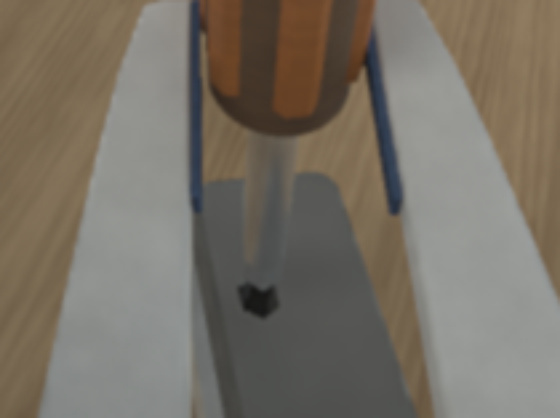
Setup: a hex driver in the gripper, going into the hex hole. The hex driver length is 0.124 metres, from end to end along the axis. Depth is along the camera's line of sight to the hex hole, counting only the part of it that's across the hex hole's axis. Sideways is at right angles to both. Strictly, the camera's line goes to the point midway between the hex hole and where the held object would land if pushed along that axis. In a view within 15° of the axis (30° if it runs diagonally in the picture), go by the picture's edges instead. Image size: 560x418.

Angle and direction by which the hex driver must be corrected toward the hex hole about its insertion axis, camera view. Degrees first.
11° counterclockwise

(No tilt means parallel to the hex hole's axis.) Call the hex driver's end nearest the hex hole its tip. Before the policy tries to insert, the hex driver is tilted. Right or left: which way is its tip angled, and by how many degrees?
Right, 4 degrees

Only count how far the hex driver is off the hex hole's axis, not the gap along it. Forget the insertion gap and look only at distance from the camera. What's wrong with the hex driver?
Too far from the camera.

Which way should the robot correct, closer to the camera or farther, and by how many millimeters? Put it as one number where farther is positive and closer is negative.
-1 mm

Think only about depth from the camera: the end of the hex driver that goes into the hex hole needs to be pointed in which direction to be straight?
Toward the camera

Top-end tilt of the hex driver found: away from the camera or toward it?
The top end is tilted 6° toward the camera.
